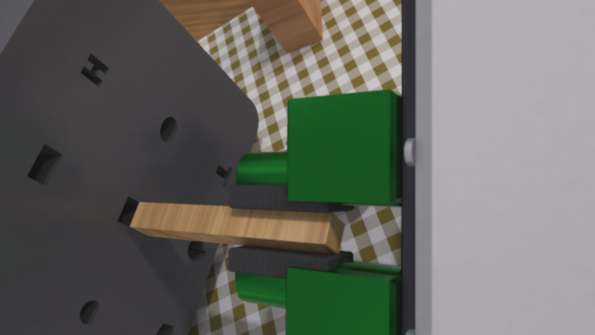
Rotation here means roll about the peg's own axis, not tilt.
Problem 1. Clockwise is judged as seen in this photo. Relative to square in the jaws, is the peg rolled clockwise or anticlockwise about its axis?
clockwise

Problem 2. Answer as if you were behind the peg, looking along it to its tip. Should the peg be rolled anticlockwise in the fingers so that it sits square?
yes
